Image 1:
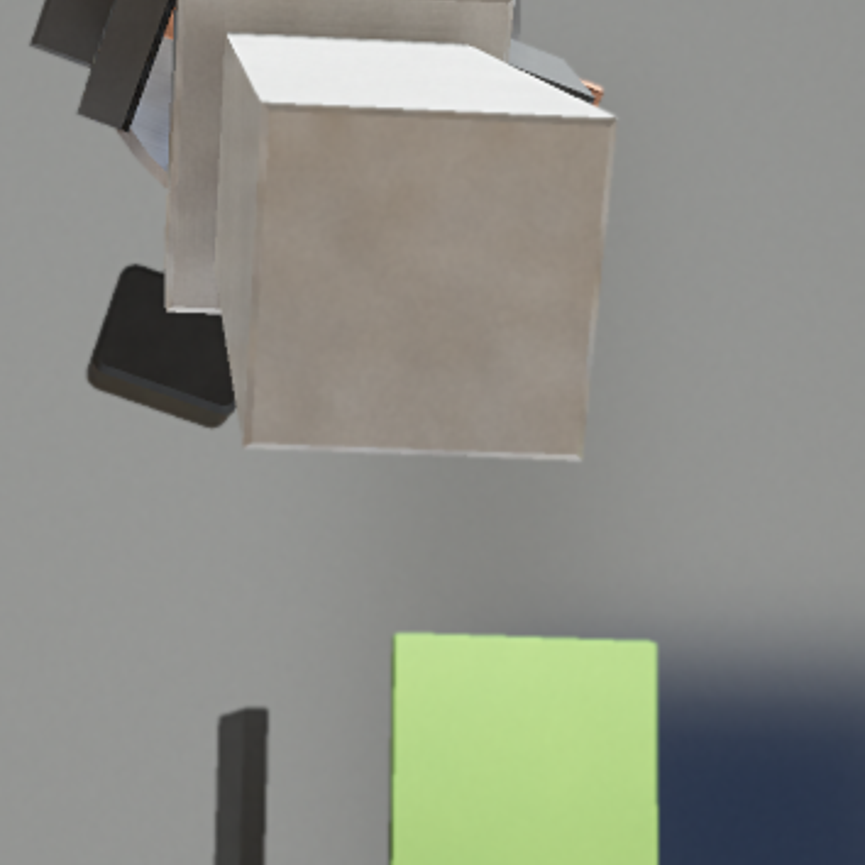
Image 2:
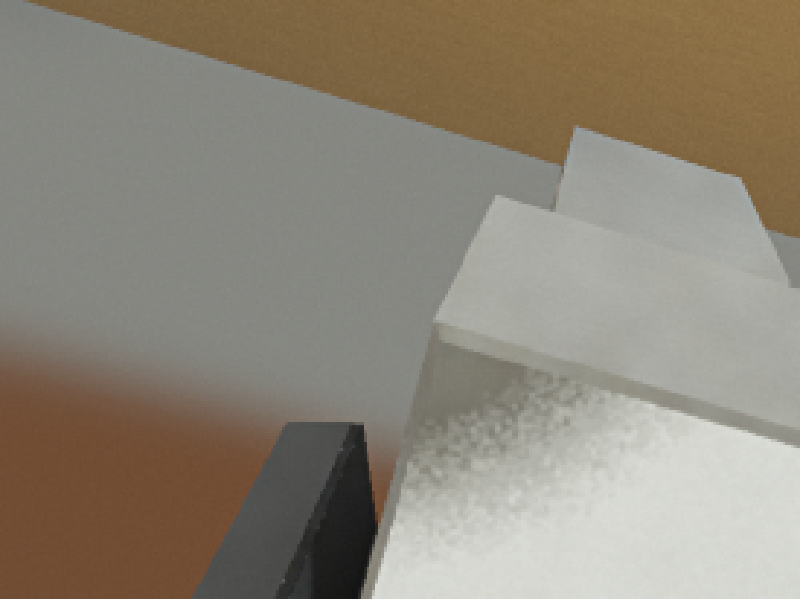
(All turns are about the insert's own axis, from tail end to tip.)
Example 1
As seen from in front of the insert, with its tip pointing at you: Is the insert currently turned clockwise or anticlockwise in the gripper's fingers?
anticlockwise
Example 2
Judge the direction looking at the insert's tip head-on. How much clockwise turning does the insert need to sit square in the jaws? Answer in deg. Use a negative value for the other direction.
+18
